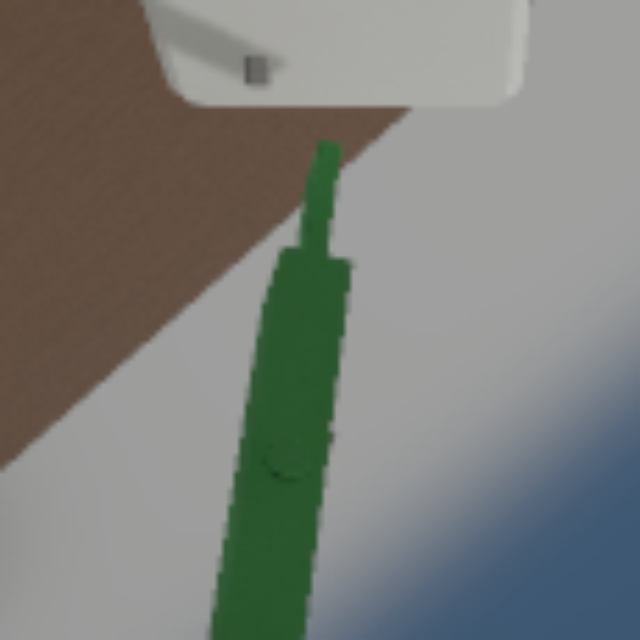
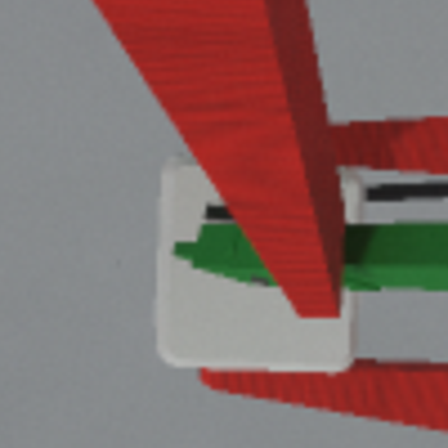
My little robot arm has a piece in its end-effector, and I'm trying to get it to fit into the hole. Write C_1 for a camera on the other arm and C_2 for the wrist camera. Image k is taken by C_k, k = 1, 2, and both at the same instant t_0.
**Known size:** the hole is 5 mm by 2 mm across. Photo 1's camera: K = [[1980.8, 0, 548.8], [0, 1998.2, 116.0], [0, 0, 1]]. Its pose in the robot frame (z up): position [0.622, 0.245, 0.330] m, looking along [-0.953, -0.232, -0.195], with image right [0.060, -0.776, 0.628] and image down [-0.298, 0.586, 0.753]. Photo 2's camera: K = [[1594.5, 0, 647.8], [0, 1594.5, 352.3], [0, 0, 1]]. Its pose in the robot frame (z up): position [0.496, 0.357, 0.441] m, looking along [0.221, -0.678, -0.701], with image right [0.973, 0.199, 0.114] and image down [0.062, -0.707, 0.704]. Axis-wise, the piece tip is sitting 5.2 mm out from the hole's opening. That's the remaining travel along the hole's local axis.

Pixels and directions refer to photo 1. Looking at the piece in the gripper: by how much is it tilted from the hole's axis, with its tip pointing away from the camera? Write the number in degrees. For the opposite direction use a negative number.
18
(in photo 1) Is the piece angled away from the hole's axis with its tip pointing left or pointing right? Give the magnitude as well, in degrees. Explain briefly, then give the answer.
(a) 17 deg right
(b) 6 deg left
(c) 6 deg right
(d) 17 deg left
Tip at (324, 160)
30 mm back along its center line: (269, 537)
If it were straight, that would be at (312, 587)
The difference has a component of 45.1 px left
At about 15.72 px/mm, that's 45.1 / 15.72 = 2.9 mm
Its rear end leans asin(2.9 / 30) = 6° that way, so its tip points right
Final answer: c
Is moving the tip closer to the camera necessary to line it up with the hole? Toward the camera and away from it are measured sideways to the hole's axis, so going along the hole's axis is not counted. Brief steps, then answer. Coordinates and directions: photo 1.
Tip at (324, 160), hole at (255, 71)
Gap along the axis ≈ 5.2 mm
Pushed straight in, it lands at (326, 94)
Its miss has a component of 19.4 px farther from the camera
Scale that way ≈ 5.53 px/mm
Offset = 19.4 / 5.53 = 3.5 mm
Final answer: Yes
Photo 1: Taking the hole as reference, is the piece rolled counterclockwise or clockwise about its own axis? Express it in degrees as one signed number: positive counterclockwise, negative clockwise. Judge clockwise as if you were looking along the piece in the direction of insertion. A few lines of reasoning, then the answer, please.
Across its tip, its midline runs from (313, 158) to (336, 163)
Matched to the hole, that would run from (313, 159) to (336, 161)
So it's rolled about 14° clockwise
Final answer: -14
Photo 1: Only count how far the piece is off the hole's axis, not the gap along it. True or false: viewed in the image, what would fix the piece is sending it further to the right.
False
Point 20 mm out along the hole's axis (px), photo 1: (242, 347)
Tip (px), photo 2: (192, 254)
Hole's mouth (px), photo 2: (226, 214)
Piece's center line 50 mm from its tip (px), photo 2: (380, 257)
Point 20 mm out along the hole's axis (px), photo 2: (235, 220)
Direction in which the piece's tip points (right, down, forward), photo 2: [-0.58, -0.06, 0.81]
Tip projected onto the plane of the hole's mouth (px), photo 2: (190, 251)
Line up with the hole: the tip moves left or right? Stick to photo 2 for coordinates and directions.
Right
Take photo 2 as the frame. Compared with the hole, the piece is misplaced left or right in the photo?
Left
